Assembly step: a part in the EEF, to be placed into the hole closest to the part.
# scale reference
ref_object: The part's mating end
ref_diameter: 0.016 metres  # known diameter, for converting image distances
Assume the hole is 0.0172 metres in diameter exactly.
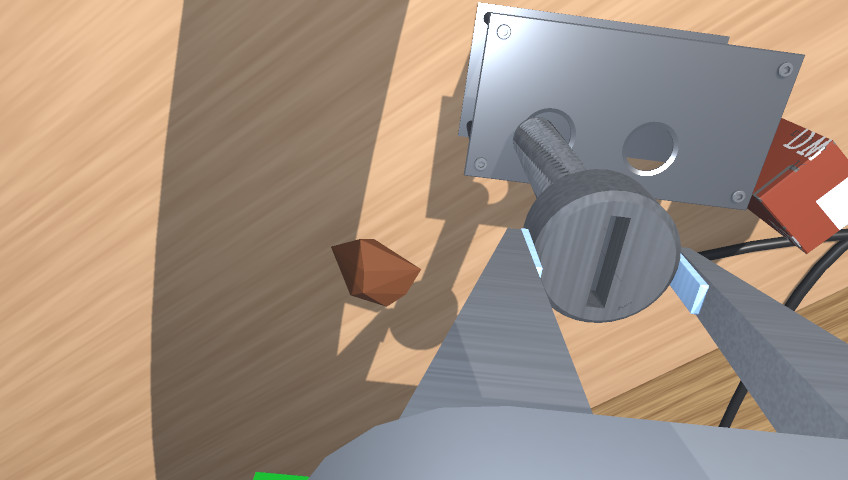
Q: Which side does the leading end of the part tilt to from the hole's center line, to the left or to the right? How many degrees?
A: 0 degrees

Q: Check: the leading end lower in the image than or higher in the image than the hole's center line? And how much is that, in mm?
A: higher, 1.1 mm

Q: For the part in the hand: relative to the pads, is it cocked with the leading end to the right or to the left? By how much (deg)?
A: 0 degrees
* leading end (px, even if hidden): (535, 138)
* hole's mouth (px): (547, 136)
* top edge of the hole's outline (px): (549, 112)
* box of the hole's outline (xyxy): [523, 112, 571, 159]
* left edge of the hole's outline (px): (523, 136)
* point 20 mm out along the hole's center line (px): (558, 152)
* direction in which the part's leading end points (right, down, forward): [0.02, -0.42, 0.91]
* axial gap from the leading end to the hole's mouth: 7.0 mm
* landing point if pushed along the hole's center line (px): (532, 133)
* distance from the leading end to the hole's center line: 5.8 mm
